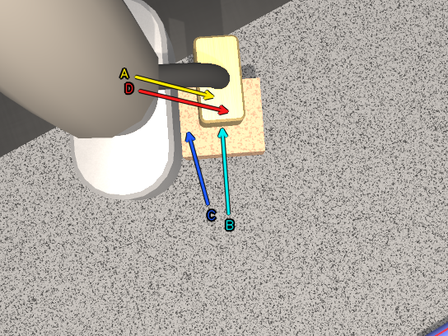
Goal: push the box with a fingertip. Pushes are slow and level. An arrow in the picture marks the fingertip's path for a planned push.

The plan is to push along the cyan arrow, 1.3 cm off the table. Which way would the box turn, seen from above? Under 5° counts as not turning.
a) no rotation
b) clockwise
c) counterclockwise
a
